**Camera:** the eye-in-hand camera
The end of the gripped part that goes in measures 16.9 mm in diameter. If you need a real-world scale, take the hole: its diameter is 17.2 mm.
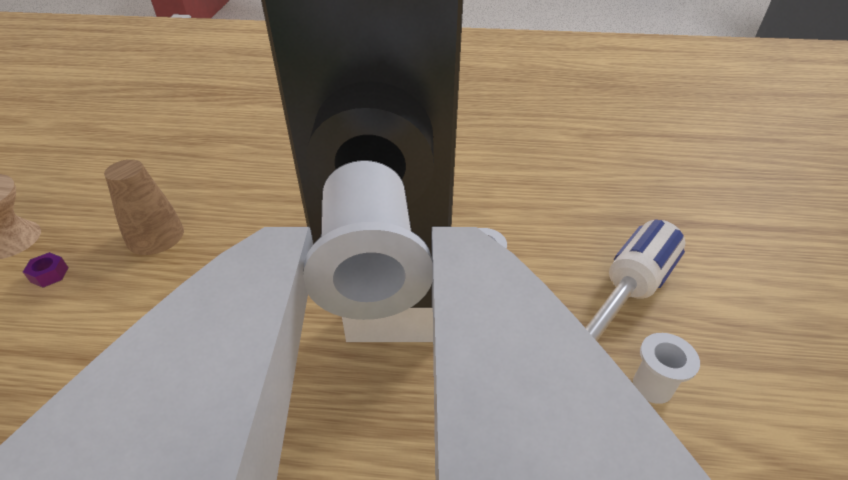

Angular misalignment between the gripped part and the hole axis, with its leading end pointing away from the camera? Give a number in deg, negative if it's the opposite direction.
+1
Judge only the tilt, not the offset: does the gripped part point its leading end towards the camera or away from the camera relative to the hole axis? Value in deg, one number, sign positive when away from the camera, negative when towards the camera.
+1
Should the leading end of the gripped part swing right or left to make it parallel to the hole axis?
right
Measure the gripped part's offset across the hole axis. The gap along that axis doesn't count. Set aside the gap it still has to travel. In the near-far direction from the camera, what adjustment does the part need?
Move it farther from the camera.
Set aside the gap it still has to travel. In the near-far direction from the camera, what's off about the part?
It's too near the camera.
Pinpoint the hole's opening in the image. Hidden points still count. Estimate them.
(370, 165)
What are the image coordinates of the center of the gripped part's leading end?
(364, 195)
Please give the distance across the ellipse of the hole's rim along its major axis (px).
72
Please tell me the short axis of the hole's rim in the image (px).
58
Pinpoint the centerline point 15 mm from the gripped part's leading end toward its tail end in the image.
(367, 244)
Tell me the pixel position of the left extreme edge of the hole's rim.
(334, 160)
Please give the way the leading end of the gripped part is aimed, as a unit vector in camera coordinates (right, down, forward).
[-0.12, -0.68, 0.72]
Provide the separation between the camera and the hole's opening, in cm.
12.7 cm
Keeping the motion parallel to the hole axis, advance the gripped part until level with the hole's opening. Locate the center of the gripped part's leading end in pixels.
(370, 146)
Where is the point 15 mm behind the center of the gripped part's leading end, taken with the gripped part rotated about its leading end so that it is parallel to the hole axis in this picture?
(357, 244)
